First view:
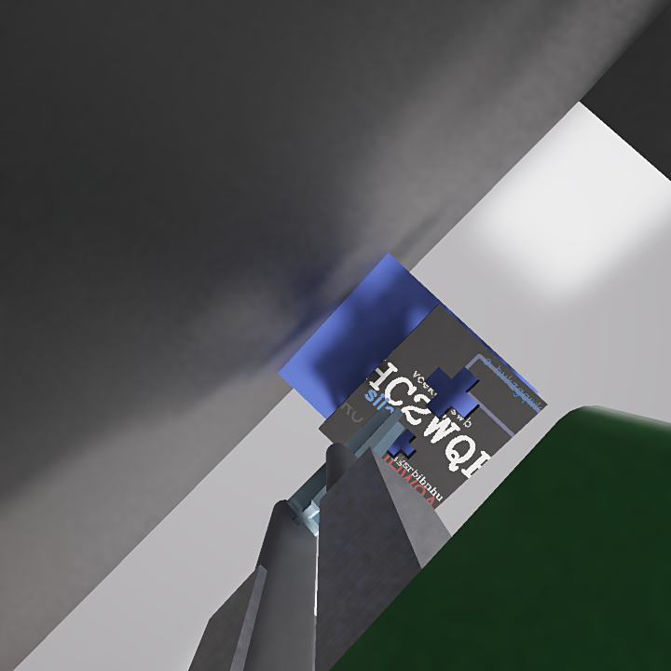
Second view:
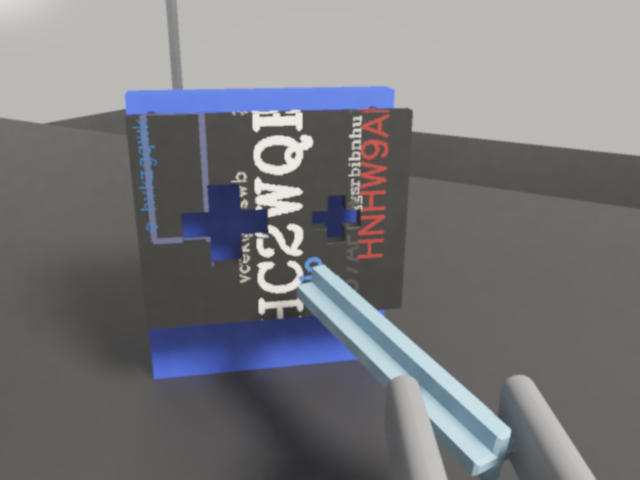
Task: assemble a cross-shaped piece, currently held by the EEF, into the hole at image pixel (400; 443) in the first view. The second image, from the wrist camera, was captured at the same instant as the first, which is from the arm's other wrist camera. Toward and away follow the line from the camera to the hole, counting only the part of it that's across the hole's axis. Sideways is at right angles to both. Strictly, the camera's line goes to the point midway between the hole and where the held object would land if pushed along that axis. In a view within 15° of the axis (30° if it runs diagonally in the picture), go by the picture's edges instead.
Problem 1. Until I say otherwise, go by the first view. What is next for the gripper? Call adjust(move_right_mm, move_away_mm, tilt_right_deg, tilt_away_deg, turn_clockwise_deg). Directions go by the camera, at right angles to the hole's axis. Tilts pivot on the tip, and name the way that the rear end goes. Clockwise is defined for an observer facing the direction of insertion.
adjust(5.0, 17.7, 18, -11, 0)
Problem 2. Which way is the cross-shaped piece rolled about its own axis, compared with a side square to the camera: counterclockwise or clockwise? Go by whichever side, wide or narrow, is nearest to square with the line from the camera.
clockwise
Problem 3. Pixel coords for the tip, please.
(391, 418)
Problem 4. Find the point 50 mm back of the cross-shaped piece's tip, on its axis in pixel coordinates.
(345, 470)
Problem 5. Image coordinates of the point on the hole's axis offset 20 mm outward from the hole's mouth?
(400, 457)
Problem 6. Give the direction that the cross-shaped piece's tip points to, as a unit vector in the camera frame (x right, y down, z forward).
[0.46, -0.24, 0.85]
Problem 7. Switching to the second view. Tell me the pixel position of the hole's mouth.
(336, 219)
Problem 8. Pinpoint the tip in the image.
(315, 284)
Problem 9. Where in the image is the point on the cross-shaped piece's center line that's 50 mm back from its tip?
(413, 377)
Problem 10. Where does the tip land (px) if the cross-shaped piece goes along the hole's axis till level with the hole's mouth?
(306, 263)
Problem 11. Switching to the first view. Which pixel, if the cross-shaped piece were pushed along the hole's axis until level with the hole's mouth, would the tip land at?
(392, 409)
